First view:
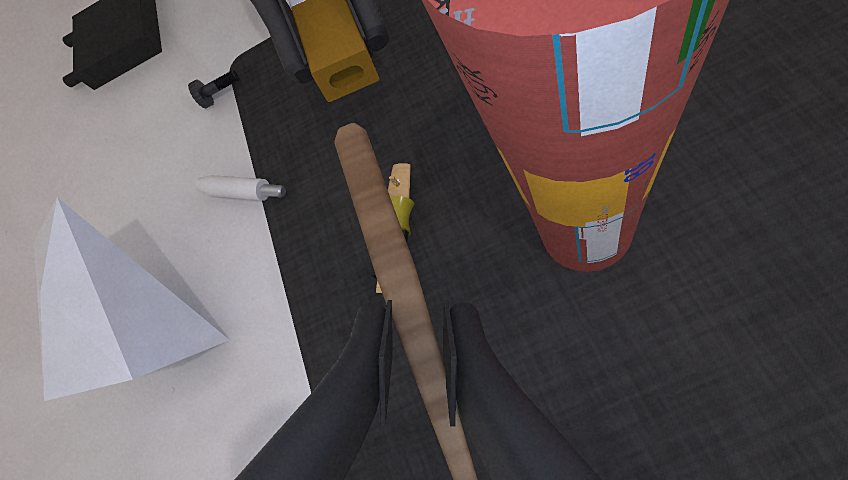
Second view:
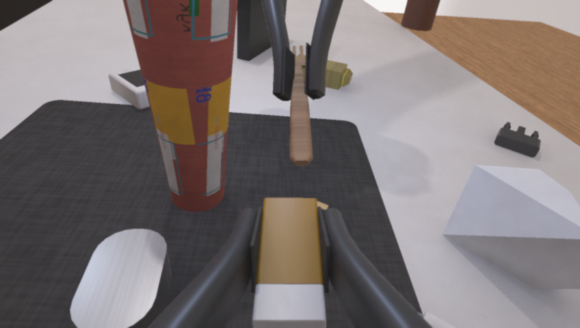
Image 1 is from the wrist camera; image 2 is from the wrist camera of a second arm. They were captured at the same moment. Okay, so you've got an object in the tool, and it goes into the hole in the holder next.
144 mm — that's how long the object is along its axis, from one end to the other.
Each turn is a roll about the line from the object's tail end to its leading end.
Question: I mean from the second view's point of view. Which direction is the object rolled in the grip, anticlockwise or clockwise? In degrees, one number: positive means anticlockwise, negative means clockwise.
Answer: -13
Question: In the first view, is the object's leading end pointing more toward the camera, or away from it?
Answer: Away
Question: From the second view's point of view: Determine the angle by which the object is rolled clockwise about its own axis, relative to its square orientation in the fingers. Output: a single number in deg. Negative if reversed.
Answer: 13
